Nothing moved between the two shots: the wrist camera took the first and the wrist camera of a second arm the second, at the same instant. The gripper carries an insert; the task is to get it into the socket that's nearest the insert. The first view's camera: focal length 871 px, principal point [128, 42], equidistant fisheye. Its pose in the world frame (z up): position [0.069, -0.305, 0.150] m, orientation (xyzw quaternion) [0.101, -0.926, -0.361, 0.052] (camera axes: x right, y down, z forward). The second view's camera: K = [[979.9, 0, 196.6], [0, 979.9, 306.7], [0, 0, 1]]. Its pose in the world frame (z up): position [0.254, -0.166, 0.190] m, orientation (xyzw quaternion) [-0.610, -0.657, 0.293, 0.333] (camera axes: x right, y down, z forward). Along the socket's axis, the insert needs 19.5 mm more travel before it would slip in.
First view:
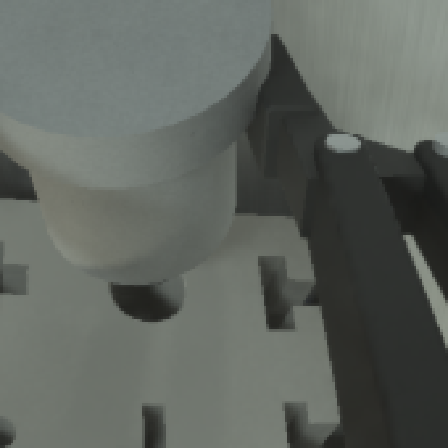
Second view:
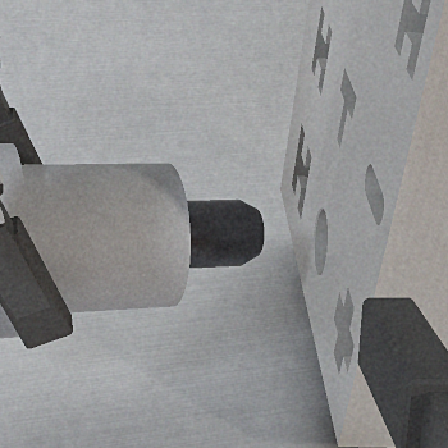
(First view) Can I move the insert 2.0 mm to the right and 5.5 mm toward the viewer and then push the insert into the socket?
Not yet. That move goes the wrong way. Tilt the insert's tail end 11.8° to the right and 7.4° away from the viewer, pivoting on its tip. Shift the insert 2.0 mm to the right and 5.5 mm away from the viewer. Then guide it straight in.
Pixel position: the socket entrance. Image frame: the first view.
[148, 287]
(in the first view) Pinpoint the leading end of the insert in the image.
[148, 260]
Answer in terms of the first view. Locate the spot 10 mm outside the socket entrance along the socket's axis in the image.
[155, 265]
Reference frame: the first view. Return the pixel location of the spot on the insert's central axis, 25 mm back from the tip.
[139, 200]
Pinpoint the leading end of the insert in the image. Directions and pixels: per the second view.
[255, 232]
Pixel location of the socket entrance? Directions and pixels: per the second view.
[319, 242]
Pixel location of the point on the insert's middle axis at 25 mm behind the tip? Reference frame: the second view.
[168, 235]
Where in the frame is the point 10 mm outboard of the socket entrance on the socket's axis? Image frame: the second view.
[285, 241]
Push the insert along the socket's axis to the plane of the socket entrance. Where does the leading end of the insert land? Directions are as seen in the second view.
[324, 235]
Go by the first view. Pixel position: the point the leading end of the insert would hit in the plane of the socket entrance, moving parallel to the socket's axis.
[135, 303]
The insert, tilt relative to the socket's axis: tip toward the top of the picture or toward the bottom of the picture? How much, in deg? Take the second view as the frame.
Up, 4.2°
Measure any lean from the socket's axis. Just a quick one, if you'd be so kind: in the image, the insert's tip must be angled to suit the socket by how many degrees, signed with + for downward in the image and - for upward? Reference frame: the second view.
+4.2°
